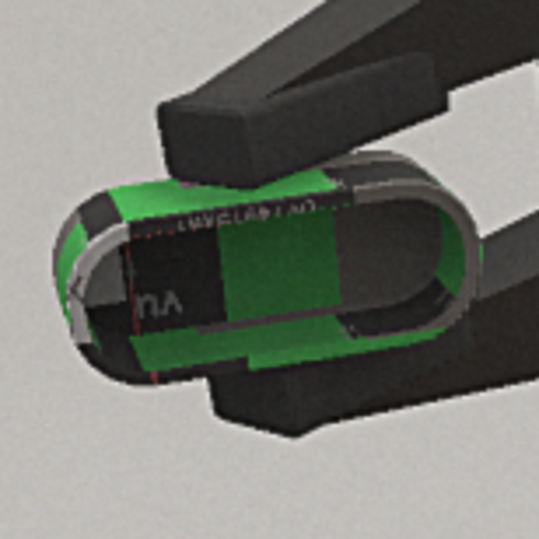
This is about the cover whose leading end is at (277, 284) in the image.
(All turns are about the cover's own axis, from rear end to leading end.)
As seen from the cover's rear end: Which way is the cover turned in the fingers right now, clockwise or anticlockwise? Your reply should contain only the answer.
anticlockwise
